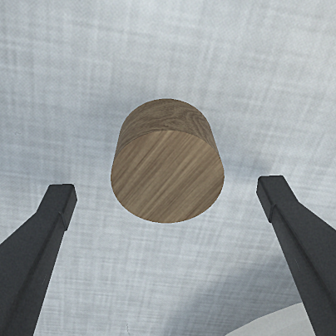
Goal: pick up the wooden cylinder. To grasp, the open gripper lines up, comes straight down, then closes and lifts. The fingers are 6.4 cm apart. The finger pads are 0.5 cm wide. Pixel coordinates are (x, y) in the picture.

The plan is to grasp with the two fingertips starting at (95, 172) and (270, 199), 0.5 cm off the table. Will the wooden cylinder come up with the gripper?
No.
